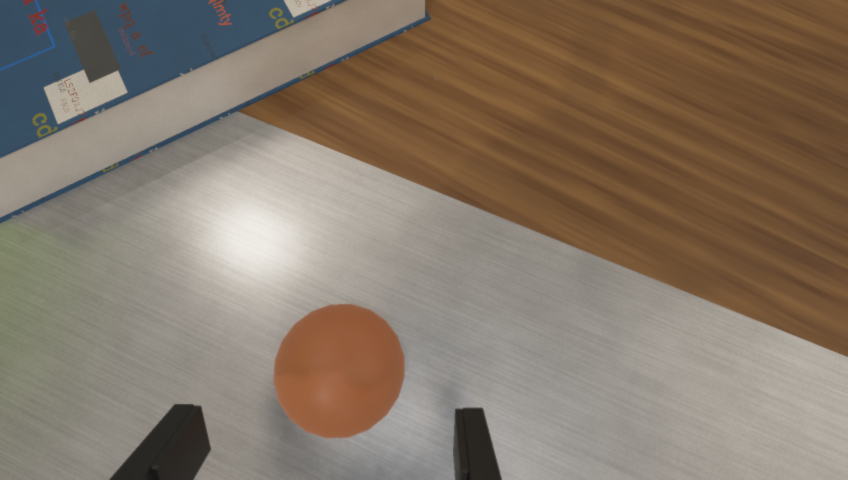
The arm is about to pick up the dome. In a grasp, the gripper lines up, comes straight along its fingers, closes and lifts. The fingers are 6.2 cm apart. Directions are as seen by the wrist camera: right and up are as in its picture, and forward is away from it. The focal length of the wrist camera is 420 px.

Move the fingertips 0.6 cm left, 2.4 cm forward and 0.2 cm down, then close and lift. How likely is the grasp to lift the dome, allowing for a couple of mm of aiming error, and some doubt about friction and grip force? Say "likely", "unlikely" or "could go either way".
could go either way

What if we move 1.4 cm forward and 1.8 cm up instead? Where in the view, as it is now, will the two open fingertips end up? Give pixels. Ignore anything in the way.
[231, 343] and [450, 346]
